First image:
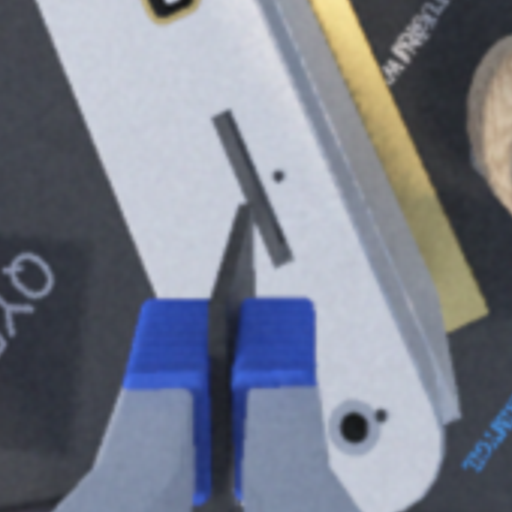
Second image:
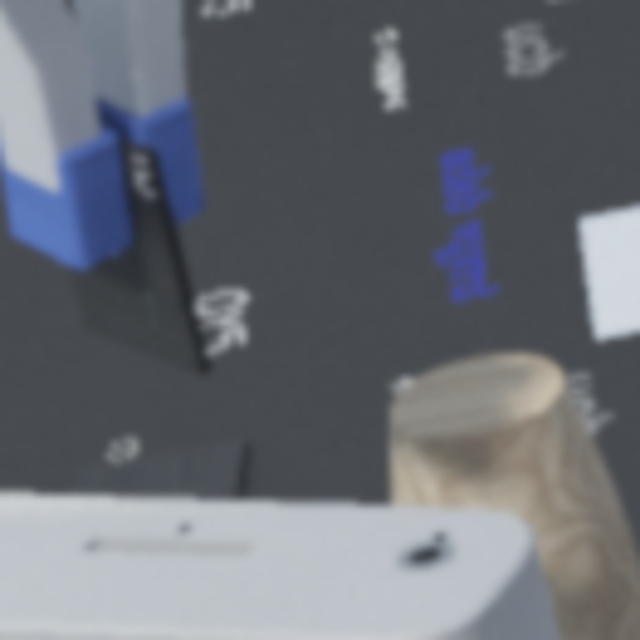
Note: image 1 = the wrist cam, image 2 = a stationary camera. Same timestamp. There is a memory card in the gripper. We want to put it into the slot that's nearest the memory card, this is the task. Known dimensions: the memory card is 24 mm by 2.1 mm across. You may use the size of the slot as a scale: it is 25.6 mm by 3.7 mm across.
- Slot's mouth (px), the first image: (252, 188)
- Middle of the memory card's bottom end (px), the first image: (248, 293)
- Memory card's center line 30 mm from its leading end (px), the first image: (221, 410)
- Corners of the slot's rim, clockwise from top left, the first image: (210, 117), (230, 108), (295, 260), (274, 269)
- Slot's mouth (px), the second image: (169, 547)
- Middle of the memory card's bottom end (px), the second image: (148, 349)
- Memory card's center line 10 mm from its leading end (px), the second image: (130, 282)
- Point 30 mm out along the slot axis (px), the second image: (110, 348)
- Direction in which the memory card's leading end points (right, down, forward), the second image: [0.10, 0.80, 0.59]
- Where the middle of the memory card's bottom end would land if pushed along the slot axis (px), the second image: (206, 550)
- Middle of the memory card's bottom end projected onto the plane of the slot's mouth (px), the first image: (265, 225)
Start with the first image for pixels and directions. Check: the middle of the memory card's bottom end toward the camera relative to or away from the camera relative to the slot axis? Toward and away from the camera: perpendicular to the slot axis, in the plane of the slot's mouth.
Away
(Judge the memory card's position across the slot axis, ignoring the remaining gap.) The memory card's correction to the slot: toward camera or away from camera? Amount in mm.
Toward camera, 5 mm.
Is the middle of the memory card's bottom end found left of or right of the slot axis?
Right
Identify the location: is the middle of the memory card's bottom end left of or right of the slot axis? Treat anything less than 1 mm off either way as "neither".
Right
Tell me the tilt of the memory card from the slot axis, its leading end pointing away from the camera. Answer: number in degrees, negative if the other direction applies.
-3.5
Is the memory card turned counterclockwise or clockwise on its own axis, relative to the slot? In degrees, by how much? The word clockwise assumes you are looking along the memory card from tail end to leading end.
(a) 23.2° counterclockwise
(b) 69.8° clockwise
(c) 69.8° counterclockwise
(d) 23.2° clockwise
d
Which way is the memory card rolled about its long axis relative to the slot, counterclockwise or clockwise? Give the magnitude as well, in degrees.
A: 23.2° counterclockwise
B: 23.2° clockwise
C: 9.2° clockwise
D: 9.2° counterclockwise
B
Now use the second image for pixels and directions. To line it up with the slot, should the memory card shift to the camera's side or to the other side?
the other side
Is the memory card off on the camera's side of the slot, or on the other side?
the camera's side
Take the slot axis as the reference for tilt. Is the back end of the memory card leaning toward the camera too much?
Yes
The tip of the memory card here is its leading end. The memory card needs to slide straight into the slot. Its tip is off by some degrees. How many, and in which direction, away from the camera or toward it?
3.3 degrees, away from the camera.
